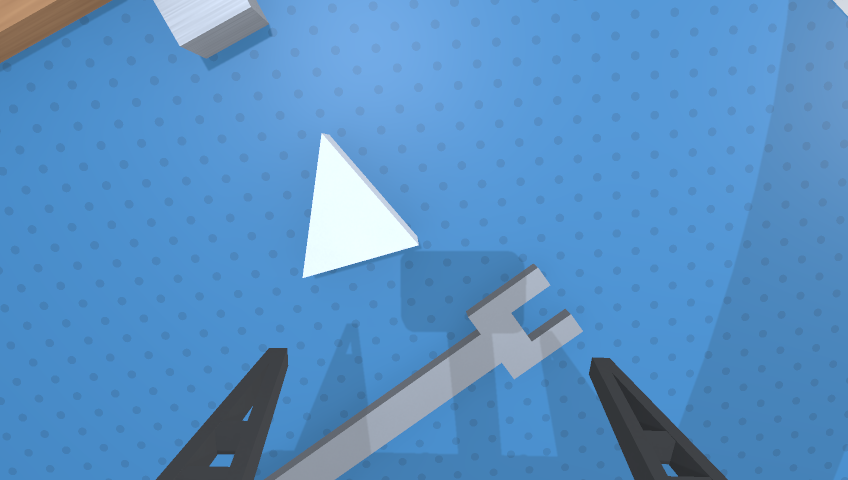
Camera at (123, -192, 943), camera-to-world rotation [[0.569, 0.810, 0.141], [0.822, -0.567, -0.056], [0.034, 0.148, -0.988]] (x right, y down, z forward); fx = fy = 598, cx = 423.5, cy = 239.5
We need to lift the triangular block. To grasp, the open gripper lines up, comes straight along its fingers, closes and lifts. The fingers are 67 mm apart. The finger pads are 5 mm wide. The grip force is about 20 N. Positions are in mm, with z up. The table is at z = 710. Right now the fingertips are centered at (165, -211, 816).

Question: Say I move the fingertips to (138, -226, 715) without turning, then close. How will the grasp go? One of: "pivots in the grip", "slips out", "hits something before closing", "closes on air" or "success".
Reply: success

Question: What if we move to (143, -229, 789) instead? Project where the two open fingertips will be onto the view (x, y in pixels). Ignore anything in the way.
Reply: (203, 292) and (460, 301)

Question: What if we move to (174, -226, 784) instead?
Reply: (286, 370) and (527, 377)

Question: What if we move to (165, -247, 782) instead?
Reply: (207, 385) and (447, 392)

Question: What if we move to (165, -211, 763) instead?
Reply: (320, 297) and (537, 305)

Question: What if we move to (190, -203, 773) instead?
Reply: (389, 355) and (612, 361)
